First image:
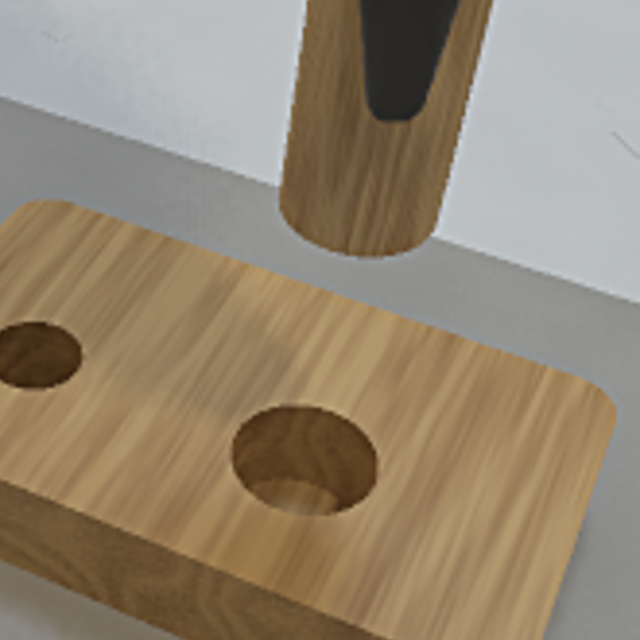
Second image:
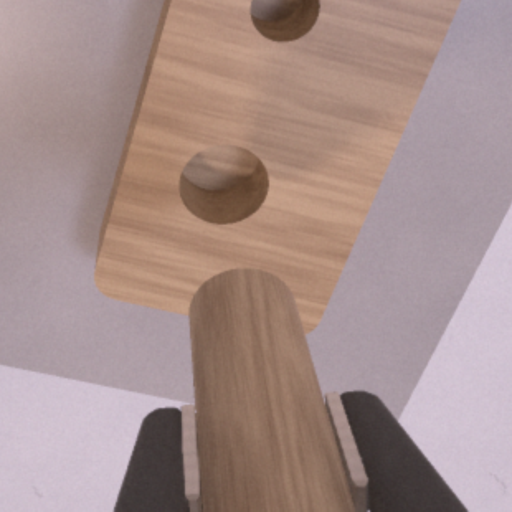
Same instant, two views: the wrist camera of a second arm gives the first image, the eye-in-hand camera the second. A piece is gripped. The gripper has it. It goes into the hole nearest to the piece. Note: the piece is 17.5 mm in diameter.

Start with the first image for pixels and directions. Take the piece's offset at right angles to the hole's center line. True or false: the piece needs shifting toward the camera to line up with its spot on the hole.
False
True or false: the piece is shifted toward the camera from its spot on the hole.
True
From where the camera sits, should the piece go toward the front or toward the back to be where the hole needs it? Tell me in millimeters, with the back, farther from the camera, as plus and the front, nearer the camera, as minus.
+1 mm
